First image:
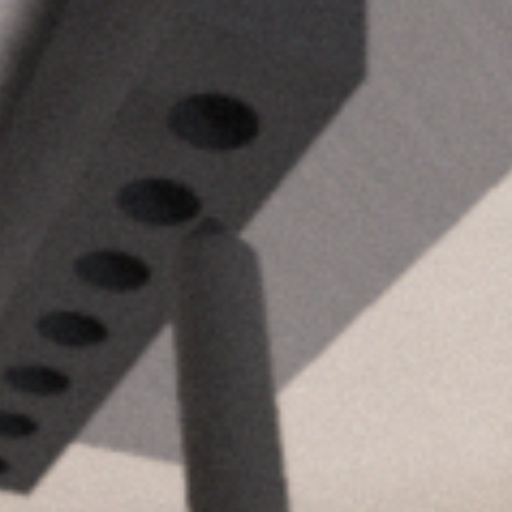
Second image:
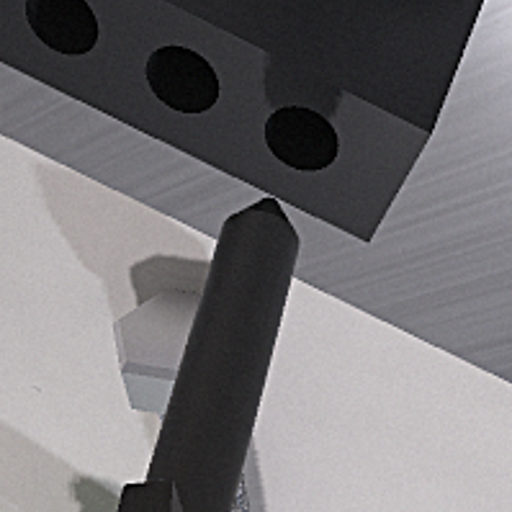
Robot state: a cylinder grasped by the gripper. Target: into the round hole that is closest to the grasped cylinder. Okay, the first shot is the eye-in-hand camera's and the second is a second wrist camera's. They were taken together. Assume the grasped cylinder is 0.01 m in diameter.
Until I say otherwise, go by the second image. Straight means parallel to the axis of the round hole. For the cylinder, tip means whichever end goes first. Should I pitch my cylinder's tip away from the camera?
Yes.

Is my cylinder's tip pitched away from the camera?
No.

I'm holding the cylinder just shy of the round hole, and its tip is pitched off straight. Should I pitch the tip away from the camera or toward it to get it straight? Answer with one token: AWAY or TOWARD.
AWAY

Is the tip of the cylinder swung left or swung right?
It's swung left.
